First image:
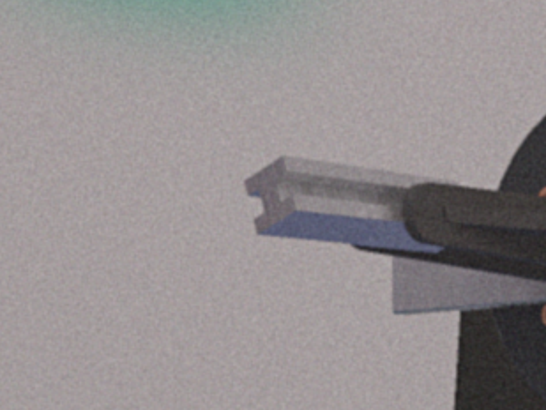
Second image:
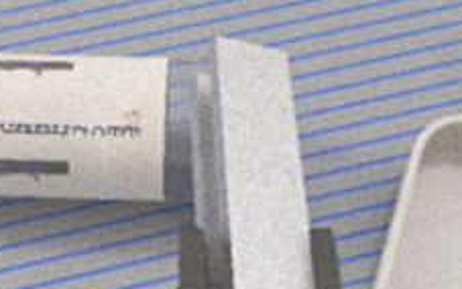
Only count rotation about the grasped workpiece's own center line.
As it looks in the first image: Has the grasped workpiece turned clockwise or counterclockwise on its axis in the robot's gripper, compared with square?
counterclockwise
